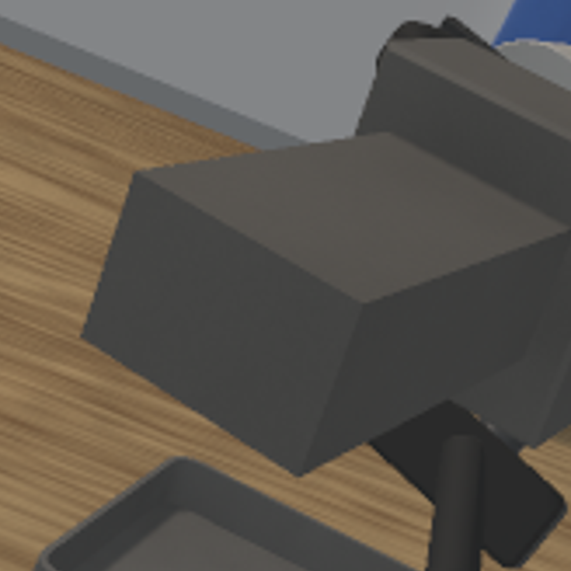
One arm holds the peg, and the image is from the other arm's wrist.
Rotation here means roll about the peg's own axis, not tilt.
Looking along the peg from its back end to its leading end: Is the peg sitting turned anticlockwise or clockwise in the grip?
clockwise
